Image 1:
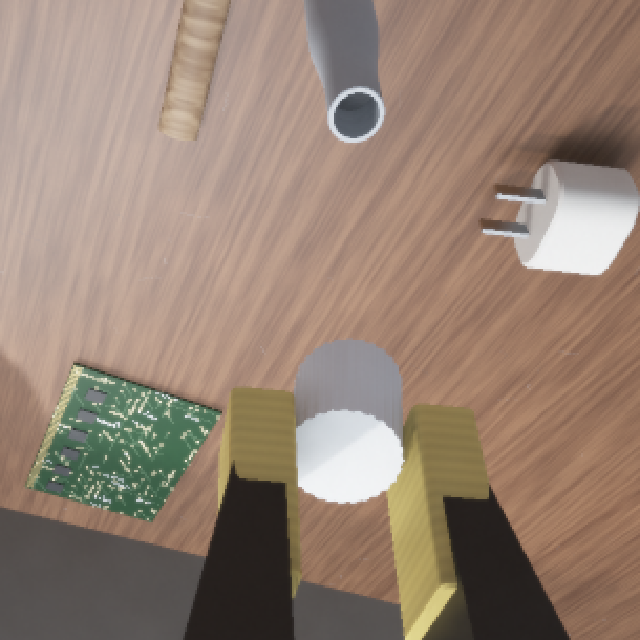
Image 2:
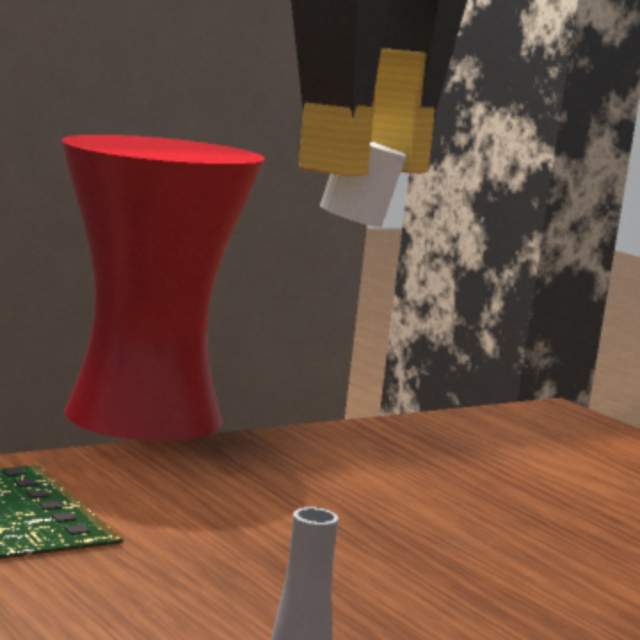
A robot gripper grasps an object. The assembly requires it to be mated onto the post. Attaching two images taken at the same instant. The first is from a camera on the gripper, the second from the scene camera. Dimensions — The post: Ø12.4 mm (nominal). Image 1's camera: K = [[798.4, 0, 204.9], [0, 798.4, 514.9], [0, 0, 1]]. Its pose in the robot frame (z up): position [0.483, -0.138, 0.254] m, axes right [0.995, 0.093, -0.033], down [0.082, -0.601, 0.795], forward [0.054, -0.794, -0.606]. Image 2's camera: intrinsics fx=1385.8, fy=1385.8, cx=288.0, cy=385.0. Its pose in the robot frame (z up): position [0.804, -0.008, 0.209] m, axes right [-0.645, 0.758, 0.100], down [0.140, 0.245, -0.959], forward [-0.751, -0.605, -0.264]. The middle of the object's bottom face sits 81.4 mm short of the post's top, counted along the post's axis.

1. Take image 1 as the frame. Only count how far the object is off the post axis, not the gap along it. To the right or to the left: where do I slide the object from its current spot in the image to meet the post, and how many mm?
To the right, 8.3 mm

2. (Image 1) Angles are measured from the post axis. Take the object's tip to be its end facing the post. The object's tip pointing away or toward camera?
away

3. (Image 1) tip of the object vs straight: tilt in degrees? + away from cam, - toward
+12°

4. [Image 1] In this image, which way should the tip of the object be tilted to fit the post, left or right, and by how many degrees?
Left, 5 degrees

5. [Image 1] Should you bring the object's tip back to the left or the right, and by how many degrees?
The left, 5°

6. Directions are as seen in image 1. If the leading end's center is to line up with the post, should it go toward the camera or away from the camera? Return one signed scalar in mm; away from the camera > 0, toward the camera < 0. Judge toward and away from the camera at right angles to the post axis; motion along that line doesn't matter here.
-2.2

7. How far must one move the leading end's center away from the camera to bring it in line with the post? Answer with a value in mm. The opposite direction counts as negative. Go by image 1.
-2.2
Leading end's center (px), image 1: x=347, y=385
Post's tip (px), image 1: x=356, y=115
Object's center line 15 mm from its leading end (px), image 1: x=344, y=440
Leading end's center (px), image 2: x=350, y=216
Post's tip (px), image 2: x=316, y=515
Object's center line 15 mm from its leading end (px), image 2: x=369, y=161
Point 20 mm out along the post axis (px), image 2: x=323, y=446
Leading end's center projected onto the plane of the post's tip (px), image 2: x=318, y=504
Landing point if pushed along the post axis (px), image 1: x=320, y=134

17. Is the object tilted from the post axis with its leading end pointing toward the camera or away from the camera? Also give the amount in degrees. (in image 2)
Toward, 1°
